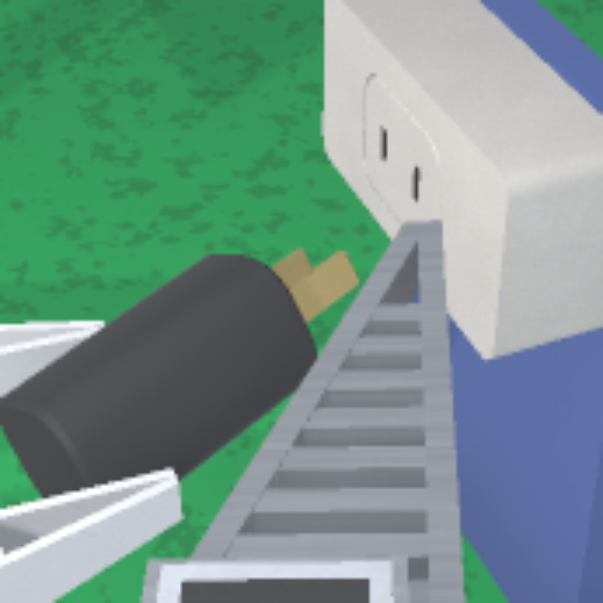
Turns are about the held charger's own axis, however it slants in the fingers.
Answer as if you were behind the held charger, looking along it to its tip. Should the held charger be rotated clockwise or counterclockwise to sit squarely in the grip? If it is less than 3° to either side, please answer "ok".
clockwise
